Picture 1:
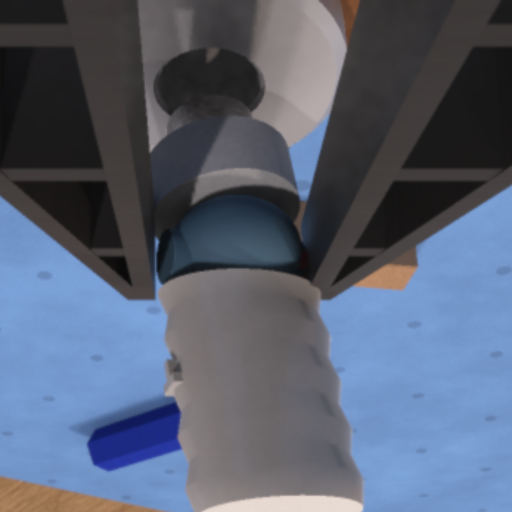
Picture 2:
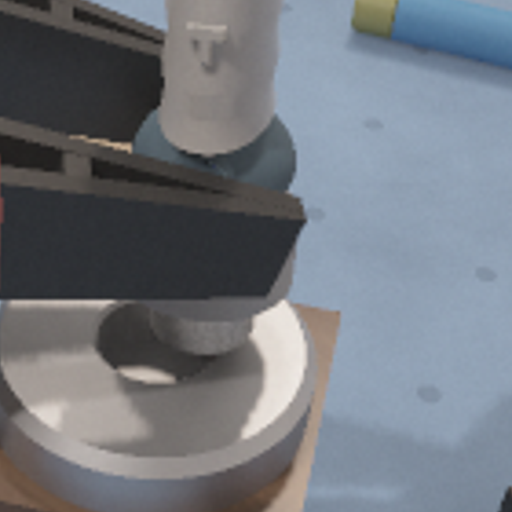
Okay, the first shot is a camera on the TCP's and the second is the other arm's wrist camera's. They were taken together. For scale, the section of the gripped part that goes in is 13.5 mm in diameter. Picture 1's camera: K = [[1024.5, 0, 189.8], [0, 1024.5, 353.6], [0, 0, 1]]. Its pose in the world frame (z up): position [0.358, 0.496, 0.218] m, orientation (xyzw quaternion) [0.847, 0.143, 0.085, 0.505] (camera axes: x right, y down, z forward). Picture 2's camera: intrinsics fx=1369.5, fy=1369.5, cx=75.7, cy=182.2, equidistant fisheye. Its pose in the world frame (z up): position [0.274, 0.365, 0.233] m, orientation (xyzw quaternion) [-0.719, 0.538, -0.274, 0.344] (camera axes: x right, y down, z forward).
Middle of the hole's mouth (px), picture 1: [209, 89]
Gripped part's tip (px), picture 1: [208, 123]
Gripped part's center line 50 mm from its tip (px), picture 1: [263, 415]
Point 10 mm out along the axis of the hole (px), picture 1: [209, 141]
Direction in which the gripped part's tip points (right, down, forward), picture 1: [-0.14, -0.87, 0.47]
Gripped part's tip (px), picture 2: [201, 324]
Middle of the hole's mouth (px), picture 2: [156, 335]
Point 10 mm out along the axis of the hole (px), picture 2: [161, 277]
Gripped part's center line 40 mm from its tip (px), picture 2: [223, 37]
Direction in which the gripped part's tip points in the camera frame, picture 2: [-0.02, 0.87, 0.50]
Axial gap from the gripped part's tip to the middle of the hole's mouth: 1.8 mm
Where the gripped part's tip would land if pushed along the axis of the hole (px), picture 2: [200, 334]
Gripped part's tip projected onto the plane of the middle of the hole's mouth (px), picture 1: [208, 114]
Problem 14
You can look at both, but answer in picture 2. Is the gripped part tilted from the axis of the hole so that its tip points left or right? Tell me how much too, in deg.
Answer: Right, 1°
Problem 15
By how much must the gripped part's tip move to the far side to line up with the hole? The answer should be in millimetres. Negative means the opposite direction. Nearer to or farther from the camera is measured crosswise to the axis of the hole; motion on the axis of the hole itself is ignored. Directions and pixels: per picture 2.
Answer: -1.1
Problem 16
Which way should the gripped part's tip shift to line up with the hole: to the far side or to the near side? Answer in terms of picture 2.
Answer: Near side
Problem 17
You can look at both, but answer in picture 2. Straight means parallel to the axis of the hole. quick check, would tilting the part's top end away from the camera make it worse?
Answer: yes
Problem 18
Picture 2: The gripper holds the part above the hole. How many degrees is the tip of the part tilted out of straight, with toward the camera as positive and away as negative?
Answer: +8°
